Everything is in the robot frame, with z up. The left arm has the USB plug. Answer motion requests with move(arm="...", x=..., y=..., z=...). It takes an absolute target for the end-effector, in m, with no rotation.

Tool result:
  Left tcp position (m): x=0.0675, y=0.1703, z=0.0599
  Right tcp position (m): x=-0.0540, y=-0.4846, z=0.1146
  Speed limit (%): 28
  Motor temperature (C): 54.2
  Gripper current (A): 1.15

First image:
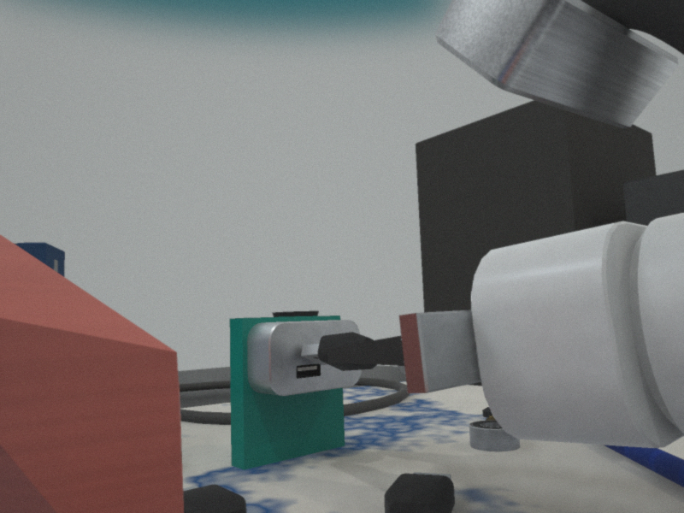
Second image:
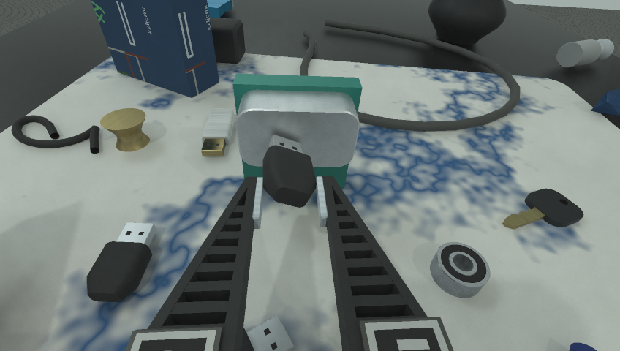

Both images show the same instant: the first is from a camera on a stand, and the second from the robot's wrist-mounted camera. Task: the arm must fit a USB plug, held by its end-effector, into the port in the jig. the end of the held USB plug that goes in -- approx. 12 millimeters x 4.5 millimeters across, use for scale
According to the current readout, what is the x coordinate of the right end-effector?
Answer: -0.0540 m
